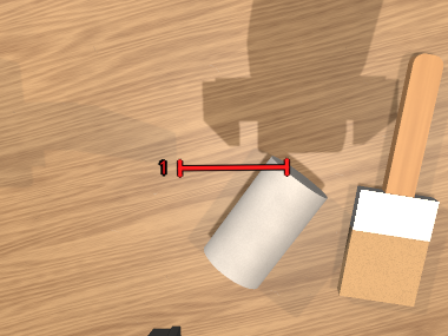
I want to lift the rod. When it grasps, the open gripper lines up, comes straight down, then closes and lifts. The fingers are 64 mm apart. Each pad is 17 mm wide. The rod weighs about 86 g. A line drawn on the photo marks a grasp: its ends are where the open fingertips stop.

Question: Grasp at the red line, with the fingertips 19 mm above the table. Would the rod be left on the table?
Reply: Yes
